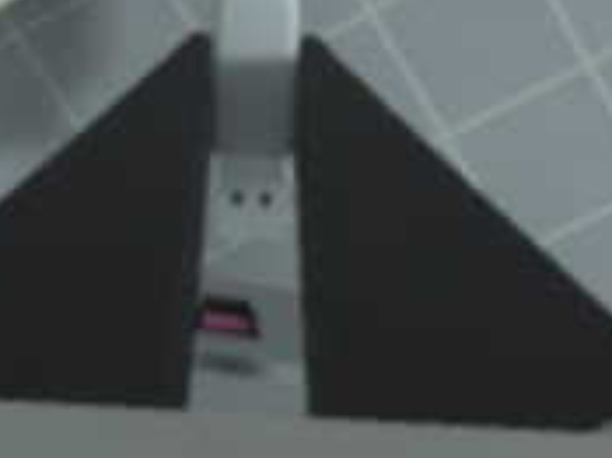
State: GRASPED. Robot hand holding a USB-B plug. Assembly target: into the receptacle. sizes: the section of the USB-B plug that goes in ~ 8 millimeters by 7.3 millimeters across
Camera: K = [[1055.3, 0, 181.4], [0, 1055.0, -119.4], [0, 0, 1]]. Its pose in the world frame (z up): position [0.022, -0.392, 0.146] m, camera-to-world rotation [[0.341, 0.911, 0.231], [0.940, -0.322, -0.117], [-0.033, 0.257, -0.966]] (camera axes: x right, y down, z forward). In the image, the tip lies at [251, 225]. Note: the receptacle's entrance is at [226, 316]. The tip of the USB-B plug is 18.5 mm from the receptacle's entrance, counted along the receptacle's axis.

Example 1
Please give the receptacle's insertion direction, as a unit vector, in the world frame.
[0.88, -0.48, 0.00]
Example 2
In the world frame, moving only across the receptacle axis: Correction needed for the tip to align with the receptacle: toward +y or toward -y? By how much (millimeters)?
0.0 mm
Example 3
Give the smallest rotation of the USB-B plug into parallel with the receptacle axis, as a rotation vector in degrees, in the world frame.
[1, 2, -8]
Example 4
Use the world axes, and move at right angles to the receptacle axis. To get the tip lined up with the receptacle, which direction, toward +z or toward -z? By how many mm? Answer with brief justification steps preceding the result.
Move to the right ≈ -0.9 mm, along [0.47, 0.87, 0.13]
Move away from the viewer ≈ 6.5 mm, along [0.06, 0.12, -0.99]
z: -0.9 × 0.13 + 6.5 × -0.99 = -6.6 mm
Final answer: 6.6 mm -z
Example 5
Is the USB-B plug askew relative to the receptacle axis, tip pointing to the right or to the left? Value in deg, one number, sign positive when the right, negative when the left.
9
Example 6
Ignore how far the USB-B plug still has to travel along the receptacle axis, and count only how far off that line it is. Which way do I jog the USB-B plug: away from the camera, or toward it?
away
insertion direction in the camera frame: [-0.15, 0.95, 0.26]
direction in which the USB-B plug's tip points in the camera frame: [0.00, 0.98, 0.22]
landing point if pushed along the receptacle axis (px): [227, 349]
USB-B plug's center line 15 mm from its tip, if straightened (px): [271, 118]
